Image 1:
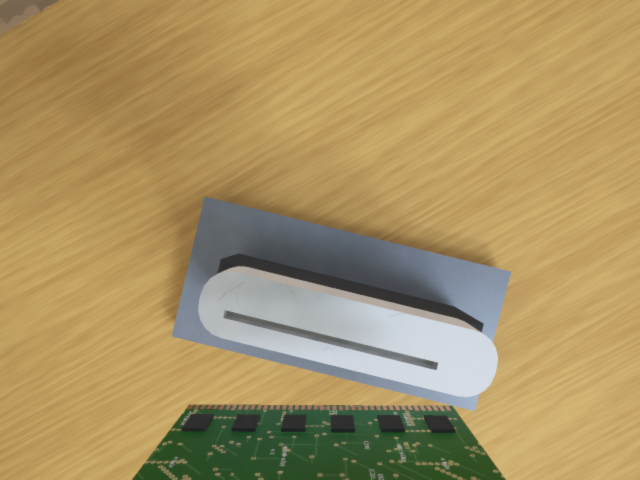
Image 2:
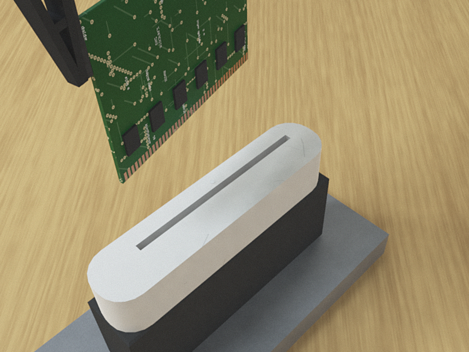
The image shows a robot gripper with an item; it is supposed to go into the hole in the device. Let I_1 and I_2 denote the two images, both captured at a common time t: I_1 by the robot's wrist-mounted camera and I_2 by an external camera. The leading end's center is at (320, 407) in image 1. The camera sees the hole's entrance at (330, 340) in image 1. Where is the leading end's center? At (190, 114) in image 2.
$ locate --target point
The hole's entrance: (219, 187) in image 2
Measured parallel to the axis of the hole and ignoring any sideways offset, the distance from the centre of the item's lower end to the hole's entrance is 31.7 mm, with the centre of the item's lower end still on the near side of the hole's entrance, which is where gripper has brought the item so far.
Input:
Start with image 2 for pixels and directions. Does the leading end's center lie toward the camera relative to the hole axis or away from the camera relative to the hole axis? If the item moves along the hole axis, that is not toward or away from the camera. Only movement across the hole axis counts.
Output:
away

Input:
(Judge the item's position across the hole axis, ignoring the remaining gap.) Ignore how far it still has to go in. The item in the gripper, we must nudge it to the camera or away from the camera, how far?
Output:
To the camera, 11.7 mm.

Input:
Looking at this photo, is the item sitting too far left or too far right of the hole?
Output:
It's sitting too far left.

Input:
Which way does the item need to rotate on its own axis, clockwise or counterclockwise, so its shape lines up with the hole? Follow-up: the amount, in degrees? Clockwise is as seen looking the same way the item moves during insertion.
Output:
clockwise, 14 degrees

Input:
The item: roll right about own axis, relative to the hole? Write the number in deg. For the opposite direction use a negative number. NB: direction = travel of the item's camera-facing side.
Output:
14
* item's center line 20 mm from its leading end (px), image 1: (319, 435)
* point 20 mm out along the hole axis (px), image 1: (331, 354)
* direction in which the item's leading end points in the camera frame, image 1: [0.01, -0.03, 1.00]
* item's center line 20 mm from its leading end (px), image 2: (185, 72)
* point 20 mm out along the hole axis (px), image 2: (216, 153)
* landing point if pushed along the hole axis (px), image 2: (197, 169)
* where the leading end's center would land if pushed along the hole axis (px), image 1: (320, 375)
